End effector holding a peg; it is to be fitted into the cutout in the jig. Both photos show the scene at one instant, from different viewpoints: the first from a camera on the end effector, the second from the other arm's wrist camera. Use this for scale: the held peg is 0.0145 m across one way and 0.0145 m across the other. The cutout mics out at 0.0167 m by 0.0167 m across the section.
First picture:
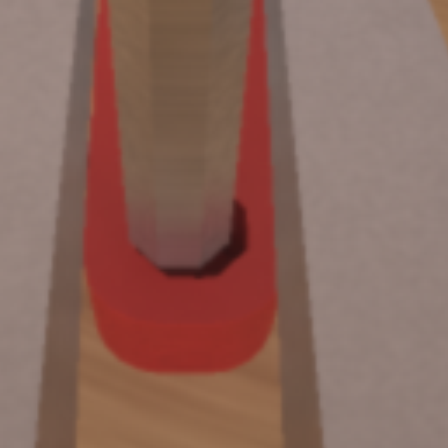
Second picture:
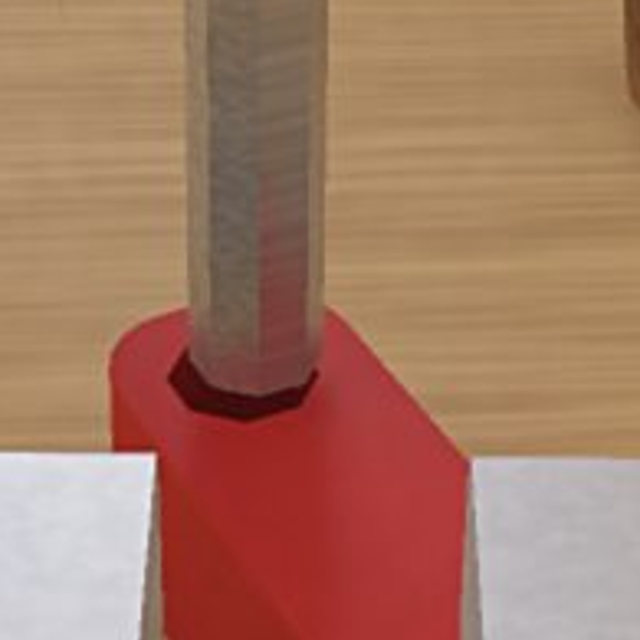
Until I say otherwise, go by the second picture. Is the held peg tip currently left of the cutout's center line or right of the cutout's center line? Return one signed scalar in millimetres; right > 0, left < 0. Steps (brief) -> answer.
Leading end at (256, 361), cutout at (242, 376)
Gap along the axis ≈ 1.4 mm
Pushed straight in, it lands at (256, 371)
Its miss has a component of 13.5 px right
Scale that way ≈ 8.53 px/mm
Offset = 13.5 / 8.53 = 1.6 mm
So: 1.6
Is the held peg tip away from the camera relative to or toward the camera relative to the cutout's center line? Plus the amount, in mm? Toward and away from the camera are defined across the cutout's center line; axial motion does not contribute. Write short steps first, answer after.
The second picture: leading end at (256, 361), cutout at (242, 376)
The first picture: leading end at (179, 226), cutout at (191, 228)
Let g be the gap along the axis, d the offset away from the second picture's camera, and s the offset to the right in the second picture
s ≈ 1.6 mm
In the second picture it looks 1.7 mm out along the axis: 0.81 g + 0.59 d = 1.7
In the first picture it looks 0.3 mm out along the axis: 0.41 g - 0.84 d + 0.37 s = 0.3
Solving: g = 1.4 mm, d = 1.0 mm
So: 1.0 mm away
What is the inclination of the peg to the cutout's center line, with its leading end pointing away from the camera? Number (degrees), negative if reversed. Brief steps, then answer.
Leading end at (256, 361)
30 mm back along its center line: (256, 143)
If it were straight, that would be at (256, 143)
The difference has a component of 0.0 px away from the camera
At about 4.67 px/mm, that's 0.0 / 4.67 = 0.0 mm
Its top leans asin(0.0 / 30) = 0° that way
So: 0
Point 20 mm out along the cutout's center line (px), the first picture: (193, 170)
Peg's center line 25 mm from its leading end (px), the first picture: (179, 149)
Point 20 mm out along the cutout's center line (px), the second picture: (242, 233)
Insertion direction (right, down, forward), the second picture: [-0.03, 0.86, 0.51]
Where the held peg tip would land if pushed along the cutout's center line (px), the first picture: (179, 229)
